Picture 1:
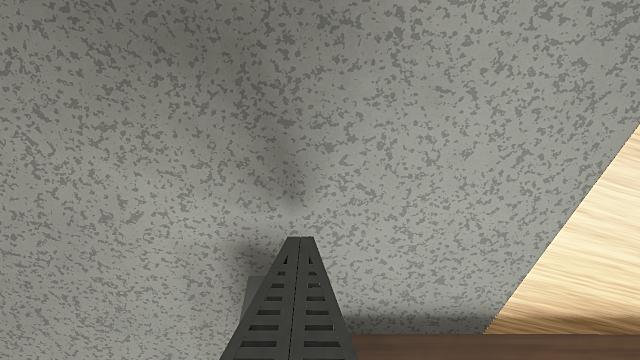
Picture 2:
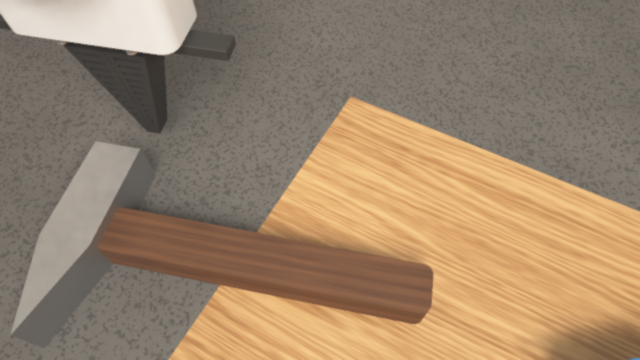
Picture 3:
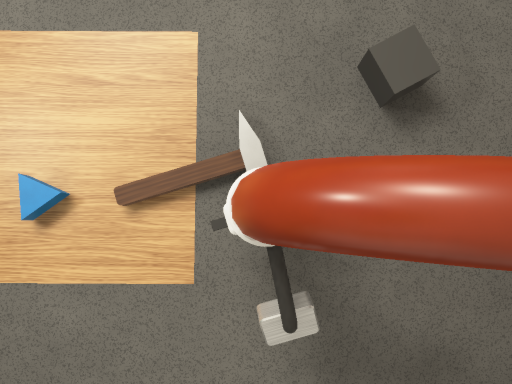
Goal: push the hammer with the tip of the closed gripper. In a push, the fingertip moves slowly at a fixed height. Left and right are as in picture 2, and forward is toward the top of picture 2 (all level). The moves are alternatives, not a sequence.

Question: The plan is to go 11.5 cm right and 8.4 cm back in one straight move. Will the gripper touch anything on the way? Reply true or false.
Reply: true

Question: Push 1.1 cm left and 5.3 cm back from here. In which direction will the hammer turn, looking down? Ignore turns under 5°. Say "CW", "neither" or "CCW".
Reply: neither

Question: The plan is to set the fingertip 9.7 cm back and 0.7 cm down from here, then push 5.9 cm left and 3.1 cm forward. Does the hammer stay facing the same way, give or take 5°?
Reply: No.

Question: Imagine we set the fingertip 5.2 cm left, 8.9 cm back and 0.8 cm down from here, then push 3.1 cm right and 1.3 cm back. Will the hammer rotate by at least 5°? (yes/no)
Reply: yes

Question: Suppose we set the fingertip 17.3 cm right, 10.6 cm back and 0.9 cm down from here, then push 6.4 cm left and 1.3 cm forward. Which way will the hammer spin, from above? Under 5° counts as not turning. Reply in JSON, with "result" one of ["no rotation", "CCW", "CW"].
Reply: {"result": "no rotation"}

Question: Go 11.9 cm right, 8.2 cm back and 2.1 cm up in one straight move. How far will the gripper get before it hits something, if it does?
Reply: All the way

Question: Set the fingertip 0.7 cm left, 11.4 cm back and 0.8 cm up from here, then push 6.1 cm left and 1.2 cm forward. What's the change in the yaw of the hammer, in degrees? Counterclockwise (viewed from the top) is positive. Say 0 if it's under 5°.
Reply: -37

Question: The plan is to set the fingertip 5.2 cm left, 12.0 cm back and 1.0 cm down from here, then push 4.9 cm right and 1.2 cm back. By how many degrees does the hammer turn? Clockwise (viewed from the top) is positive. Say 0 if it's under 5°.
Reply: -30

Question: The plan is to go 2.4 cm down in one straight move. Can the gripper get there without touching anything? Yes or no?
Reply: No

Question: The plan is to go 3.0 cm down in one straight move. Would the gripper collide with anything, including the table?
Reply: Yes

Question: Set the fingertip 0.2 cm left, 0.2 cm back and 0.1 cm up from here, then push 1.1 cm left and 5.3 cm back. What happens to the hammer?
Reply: It slides along with almost no turn.

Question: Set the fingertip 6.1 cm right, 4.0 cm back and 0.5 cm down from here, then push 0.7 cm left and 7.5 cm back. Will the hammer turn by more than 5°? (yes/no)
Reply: yes

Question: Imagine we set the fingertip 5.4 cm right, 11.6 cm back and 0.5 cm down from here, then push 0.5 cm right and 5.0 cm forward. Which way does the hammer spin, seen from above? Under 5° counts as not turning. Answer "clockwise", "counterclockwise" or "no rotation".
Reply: counterclockwise

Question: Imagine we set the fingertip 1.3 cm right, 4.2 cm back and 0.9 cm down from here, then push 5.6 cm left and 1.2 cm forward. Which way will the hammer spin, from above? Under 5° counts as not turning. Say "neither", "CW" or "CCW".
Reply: CCW
